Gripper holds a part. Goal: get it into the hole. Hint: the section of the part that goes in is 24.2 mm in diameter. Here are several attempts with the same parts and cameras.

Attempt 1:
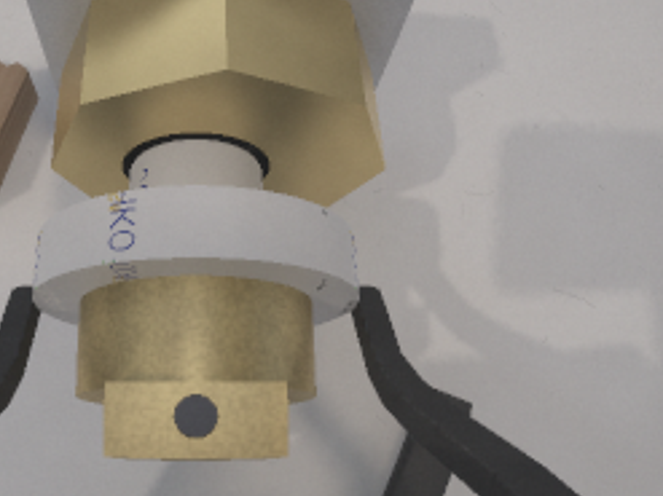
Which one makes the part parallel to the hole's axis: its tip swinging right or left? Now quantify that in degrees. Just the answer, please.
0°
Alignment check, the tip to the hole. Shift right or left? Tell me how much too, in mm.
0.0 mm
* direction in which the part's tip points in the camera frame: [0.00, -0.93, 0.36]

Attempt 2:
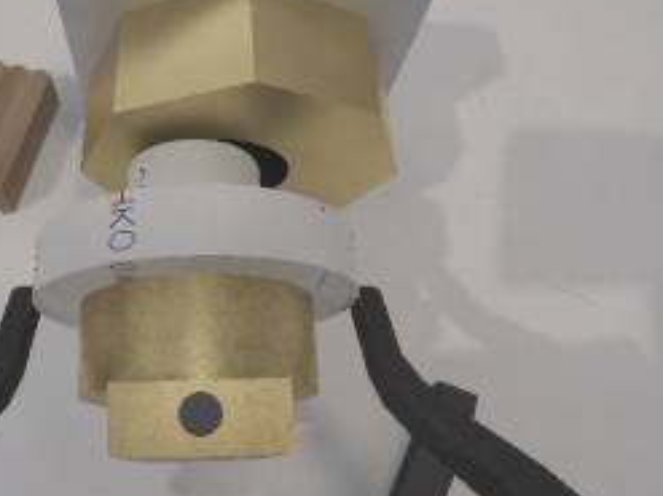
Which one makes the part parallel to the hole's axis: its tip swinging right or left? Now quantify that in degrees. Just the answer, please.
1° right
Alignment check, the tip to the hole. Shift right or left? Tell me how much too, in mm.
4.9 mm right
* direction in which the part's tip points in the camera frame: [-0.03, -0.93, 0.37]

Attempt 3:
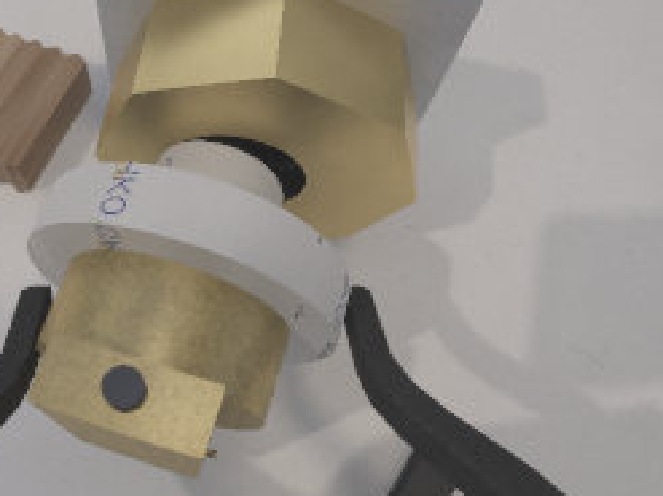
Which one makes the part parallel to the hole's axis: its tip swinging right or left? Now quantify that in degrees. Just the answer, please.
9° left
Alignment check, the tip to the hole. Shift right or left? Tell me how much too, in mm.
2.2 mm right
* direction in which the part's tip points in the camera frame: [0.30, -0.86, 0.42]

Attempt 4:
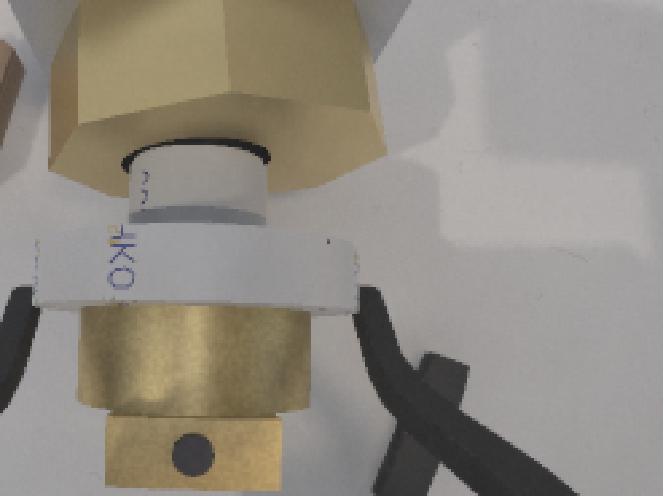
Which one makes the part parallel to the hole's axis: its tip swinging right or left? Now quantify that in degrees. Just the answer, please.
4° left
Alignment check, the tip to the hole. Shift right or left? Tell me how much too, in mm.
0.4 mm left
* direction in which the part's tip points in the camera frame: [0.02, -0.98, 0.18]

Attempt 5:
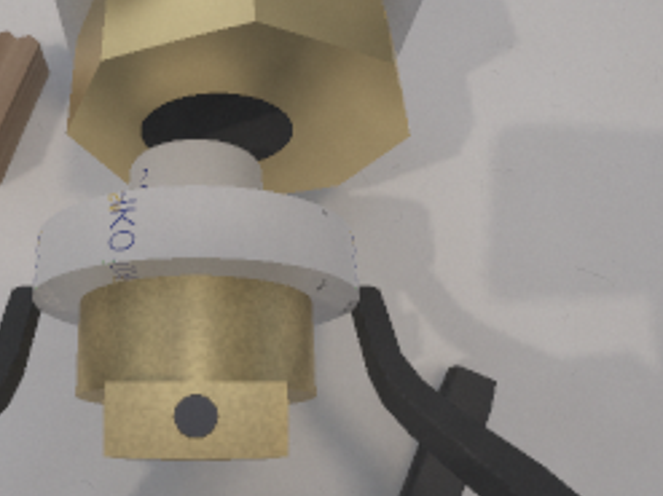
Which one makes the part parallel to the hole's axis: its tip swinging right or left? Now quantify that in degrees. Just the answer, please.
0°
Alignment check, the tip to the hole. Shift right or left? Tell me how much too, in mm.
3.8 mm right
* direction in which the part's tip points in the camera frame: [0.00, -0.93, 0.36]

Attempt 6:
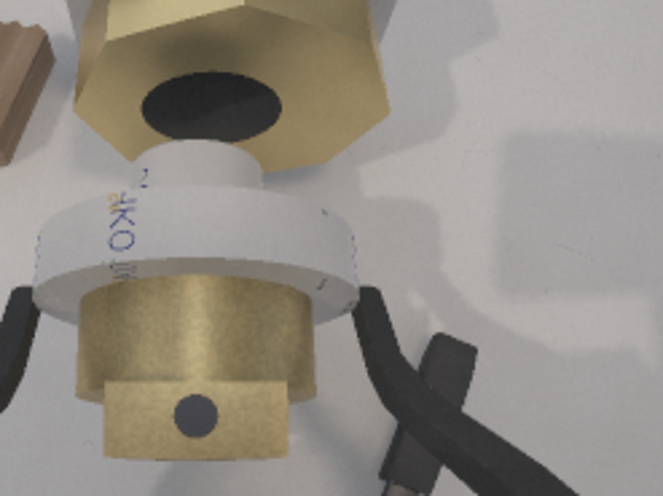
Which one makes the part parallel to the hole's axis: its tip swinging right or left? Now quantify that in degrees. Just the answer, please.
0°
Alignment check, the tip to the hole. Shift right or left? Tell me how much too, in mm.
3.0 mm right
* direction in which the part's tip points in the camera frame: [0.00, -0.93, 0.36]

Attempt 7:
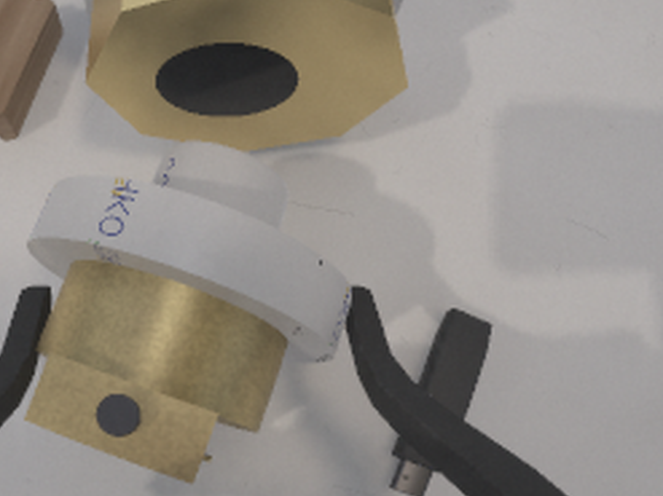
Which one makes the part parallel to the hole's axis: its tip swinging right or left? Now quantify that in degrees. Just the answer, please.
19° left
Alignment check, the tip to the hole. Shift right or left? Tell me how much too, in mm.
0.4 mm right
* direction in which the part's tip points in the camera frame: [0.33, -0.89, 0.30]

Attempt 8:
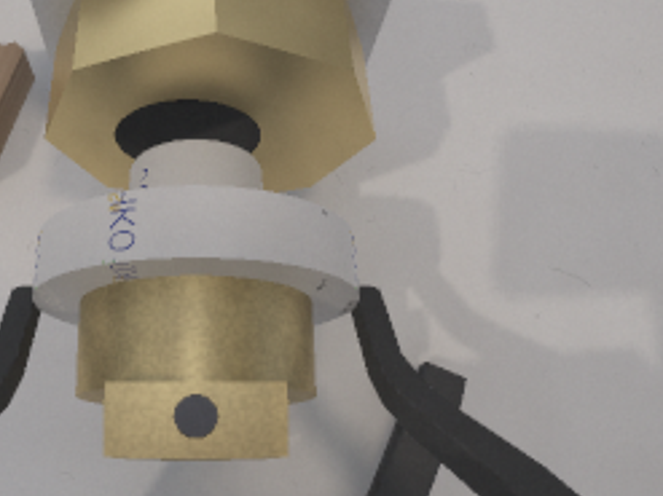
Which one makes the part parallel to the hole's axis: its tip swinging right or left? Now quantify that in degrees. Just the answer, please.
0°
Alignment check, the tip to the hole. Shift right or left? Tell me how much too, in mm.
1.5 mm left
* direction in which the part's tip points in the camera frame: [0.00, -0.93, 0.36]
